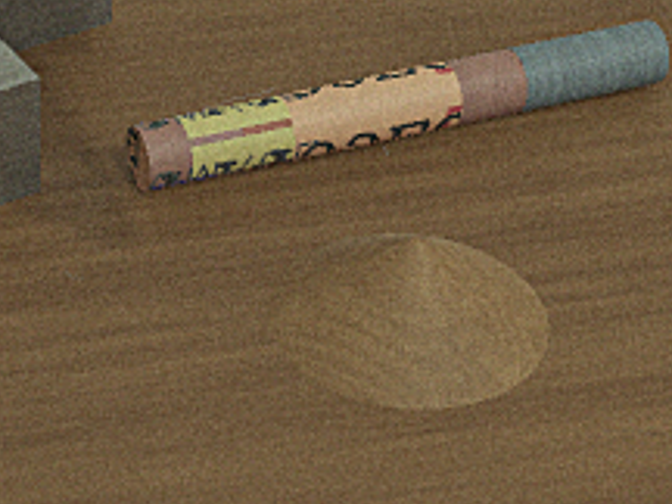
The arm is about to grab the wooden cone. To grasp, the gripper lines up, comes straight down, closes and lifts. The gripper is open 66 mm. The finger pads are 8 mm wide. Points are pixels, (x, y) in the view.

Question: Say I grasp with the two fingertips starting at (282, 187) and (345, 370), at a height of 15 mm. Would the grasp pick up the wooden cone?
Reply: No
